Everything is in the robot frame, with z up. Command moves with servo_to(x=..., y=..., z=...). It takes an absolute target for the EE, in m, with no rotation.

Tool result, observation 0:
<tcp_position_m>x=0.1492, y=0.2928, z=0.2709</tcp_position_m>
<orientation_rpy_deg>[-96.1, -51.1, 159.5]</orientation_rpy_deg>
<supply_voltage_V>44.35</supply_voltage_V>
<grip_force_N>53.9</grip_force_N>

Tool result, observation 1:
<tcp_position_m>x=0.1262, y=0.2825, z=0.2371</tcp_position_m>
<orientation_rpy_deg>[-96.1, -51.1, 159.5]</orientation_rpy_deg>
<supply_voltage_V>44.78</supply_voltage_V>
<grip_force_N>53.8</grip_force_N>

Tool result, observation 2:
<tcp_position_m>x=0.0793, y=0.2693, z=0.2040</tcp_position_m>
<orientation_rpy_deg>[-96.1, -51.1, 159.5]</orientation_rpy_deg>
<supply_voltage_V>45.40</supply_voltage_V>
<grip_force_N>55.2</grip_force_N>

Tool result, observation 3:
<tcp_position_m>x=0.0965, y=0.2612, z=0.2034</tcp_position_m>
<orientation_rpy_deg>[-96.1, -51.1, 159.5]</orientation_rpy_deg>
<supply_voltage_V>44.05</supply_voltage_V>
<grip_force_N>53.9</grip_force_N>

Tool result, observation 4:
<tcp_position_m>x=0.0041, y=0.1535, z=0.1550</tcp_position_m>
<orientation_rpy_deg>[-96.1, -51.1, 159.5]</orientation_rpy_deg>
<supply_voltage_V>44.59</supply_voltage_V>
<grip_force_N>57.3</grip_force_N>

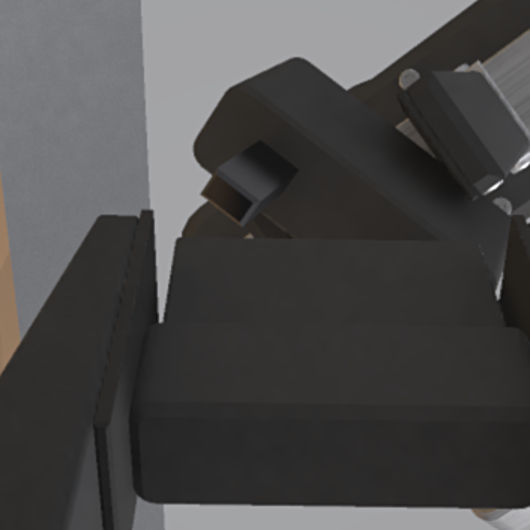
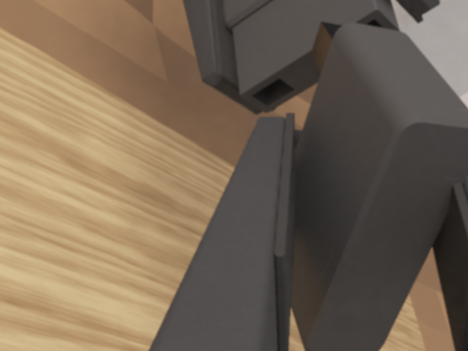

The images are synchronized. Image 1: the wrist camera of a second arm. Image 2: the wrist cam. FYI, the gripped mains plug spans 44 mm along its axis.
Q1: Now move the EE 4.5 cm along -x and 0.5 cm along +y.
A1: servo_to(x=-0.0409, y=0.1585, z=0.1550)

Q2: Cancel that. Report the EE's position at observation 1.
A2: x=0.1262, y=0.2825, z=0.2371
